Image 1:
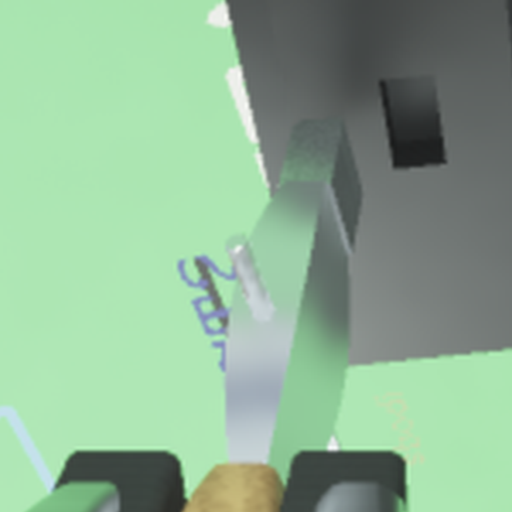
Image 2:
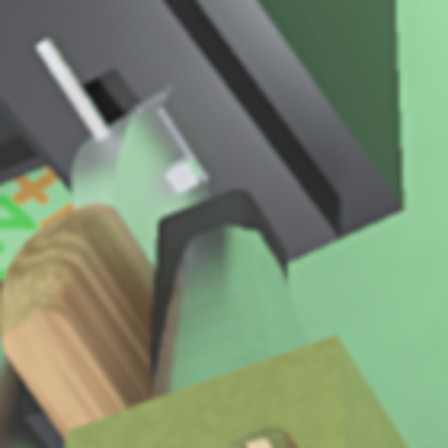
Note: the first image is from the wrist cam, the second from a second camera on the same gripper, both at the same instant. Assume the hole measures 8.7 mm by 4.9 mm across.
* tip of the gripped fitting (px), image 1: (331, 147)
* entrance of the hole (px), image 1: (413, 123)
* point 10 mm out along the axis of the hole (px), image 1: (410, 172)
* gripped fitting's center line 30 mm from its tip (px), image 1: (273, 426)
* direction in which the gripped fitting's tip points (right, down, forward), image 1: [0.07, -0.80, 0.59]
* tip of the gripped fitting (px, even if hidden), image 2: (177, 126)
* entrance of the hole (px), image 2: (119, 109)
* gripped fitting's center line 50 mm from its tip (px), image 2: (85, 333)
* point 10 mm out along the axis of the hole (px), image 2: (107, 166)
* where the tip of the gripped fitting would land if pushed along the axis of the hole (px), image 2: (183, 90)
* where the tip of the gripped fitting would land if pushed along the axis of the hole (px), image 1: (336, 117)

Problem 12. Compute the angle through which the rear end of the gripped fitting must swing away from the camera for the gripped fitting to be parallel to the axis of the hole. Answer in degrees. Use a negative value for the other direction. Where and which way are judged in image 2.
17

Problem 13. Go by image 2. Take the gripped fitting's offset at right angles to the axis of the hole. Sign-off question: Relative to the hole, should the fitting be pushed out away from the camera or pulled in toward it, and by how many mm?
Out away from the camera, 3.5 mm

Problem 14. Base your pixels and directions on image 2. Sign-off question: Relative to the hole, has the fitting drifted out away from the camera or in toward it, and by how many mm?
In toward the camera, 3.5 mm

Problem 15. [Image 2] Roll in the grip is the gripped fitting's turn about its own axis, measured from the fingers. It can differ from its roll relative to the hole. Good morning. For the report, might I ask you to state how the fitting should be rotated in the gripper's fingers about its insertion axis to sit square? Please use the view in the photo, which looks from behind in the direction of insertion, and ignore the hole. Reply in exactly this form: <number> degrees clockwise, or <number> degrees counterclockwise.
7 degrees clockwise

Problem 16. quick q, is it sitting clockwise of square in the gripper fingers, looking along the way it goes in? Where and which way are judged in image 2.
no

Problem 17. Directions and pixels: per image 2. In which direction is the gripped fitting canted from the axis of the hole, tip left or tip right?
right

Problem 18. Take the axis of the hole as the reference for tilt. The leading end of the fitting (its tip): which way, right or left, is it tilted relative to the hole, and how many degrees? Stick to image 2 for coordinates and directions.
Right, 5°

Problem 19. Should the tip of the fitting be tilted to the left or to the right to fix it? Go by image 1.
The tip should be tilted to the left.

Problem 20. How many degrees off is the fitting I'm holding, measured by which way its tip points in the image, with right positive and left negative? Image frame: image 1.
3°
